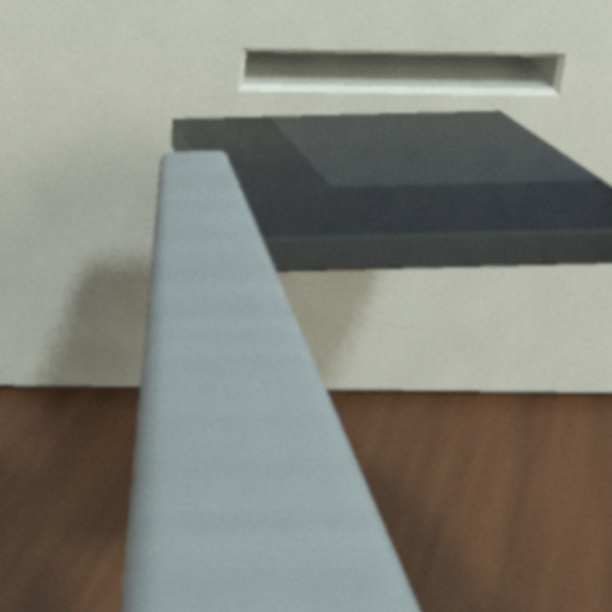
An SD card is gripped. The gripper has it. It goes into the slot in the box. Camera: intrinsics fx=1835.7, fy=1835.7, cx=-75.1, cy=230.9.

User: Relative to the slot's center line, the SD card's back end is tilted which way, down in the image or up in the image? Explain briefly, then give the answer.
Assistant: Leading end at (334, 127)
30 mm back along its center line: (450, 241)
If it were straight, that would be at (443, 315)
The difference has a component of 72.0 px up in the image
At about 15.61 px/mm, that's 72.0 / 15.61 = 4.6 mm
Its back end leans asin(4.6 / 30) = 9° that way, so its leading end points down in the image
So: Up
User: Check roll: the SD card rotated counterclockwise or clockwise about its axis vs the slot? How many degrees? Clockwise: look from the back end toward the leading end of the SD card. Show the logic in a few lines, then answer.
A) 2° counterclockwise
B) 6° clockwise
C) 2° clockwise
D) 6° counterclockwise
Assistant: Across its leading end, its midline runs from (334, 141) to (335, 113)
Matched to the slot, that would run from (333, 141) to (335, 113)
So it's rolled about 2° counterclockwise
So: A
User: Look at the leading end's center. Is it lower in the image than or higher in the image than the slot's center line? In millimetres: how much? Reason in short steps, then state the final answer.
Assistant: Leading end at (334, 127), slot at (401, 72)
Gap along the axis ≈ 10.4 mm
Pushed straight in, it lands at (306, 79)
Its miss has a component of 6.7 px down in the image
Scale that way ≈ 12.1 px/mm
Offset = 6.7 / 12.1 = 0.6 mm
So: 0.6 mm lower
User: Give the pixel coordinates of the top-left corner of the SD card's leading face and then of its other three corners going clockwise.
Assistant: (171, 117), (499, 109), (497, 137), (171, 145)
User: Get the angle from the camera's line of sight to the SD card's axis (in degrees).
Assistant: 18
